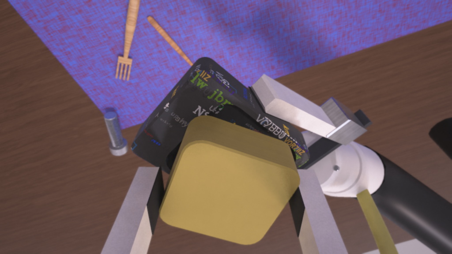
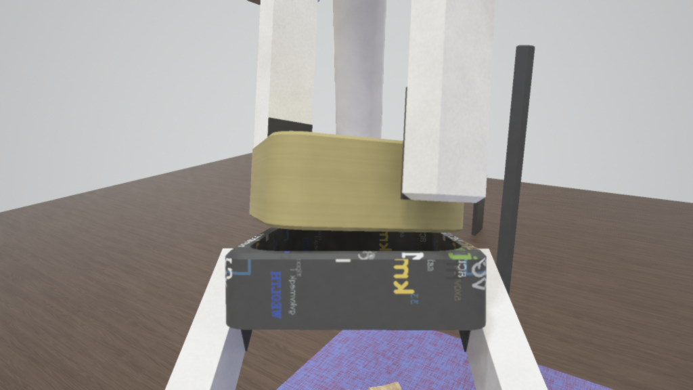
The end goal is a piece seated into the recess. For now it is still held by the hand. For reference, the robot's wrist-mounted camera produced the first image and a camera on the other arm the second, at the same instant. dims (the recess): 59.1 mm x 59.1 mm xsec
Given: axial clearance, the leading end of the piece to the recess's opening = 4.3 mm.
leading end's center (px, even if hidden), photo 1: (226, 168)
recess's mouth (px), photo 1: (230, 160)
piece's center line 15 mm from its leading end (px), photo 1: (226, 186)
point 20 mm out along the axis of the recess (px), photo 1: (230, 186)
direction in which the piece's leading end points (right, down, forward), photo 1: [0.01, -0.51, 0.86]
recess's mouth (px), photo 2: (355, 236)
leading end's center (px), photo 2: (346, 223)
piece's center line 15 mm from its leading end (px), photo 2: (348, 177)
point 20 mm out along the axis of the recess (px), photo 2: (355, 175)
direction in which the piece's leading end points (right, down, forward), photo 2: [-0.05, 1.00, 0.00]
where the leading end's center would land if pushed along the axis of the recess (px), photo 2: (346, 236)
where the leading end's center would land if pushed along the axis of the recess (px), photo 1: (226, 163)

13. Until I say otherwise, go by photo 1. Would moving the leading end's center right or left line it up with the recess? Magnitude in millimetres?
2.0 mm right

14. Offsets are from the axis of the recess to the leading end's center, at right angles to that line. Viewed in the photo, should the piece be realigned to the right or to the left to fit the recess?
Right

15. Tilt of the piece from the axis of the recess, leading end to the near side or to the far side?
far side

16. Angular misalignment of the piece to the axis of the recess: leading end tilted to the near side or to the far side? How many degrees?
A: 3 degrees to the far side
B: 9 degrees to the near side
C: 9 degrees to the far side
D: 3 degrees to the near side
A

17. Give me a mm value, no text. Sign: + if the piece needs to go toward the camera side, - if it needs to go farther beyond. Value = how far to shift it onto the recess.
2.2

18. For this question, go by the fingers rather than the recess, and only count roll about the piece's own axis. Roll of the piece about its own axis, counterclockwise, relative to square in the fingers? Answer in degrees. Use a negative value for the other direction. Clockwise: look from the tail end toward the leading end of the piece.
-21

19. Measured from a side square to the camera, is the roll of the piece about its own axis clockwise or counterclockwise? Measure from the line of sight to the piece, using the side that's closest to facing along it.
clockwise

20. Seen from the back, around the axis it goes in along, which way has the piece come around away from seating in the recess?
Counterclockwise

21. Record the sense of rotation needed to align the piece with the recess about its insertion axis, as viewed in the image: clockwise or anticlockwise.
clockwise
